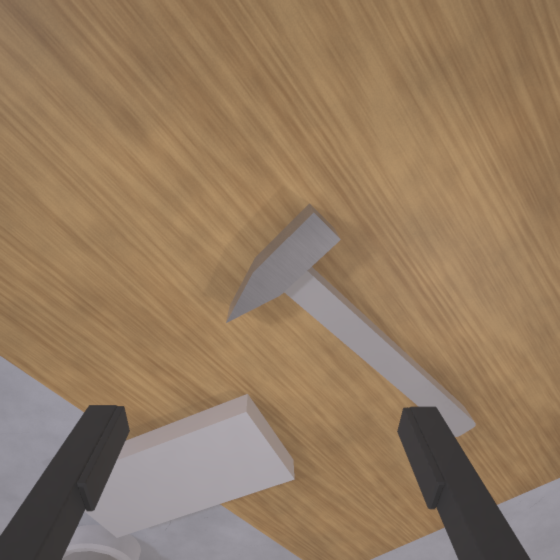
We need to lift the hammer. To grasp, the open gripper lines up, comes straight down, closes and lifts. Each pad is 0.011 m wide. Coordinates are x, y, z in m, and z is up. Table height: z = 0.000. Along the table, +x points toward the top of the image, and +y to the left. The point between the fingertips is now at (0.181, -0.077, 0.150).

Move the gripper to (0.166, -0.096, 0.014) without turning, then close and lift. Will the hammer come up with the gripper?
Yes.
